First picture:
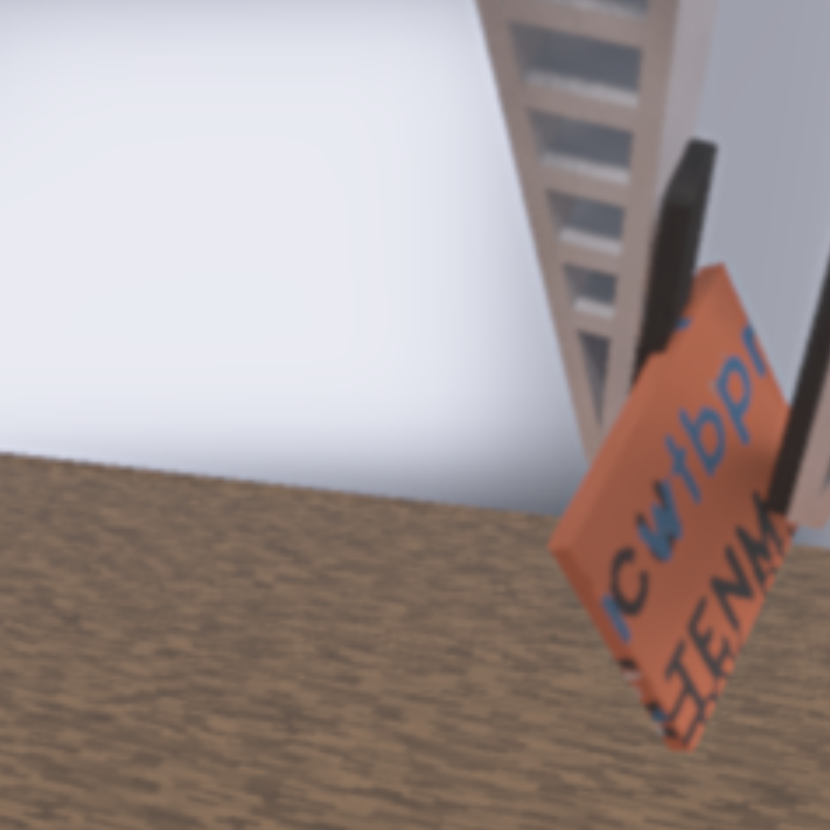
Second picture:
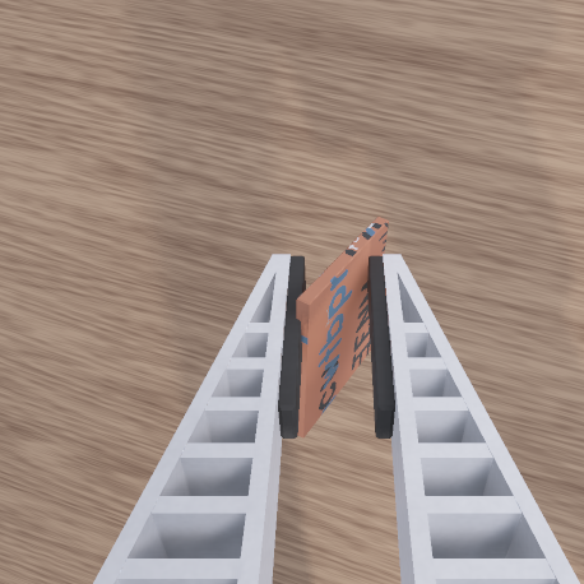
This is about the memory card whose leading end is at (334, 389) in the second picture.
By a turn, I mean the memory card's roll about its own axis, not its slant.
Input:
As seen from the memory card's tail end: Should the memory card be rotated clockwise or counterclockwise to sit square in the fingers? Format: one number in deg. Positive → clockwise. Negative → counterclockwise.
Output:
-31
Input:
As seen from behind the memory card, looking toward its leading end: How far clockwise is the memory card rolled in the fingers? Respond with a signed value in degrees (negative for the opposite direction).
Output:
31
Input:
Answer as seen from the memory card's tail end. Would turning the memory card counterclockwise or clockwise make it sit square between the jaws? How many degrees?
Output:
Counterclockwise, 31°
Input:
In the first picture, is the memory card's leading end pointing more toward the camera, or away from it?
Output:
Toward
